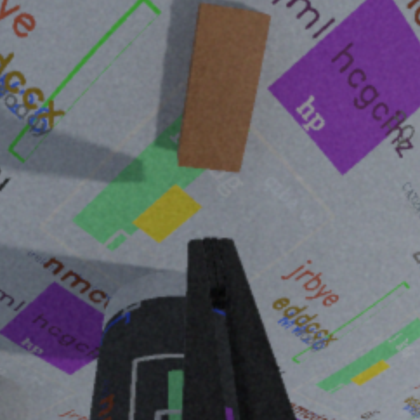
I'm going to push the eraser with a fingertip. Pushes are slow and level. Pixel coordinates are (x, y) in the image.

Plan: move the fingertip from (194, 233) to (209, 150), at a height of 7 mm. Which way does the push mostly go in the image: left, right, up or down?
up

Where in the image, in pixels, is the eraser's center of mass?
(220, 88)

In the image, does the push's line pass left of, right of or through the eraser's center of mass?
Through it

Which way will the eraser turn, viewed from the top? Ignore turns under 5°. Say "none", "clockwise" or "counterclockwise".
none
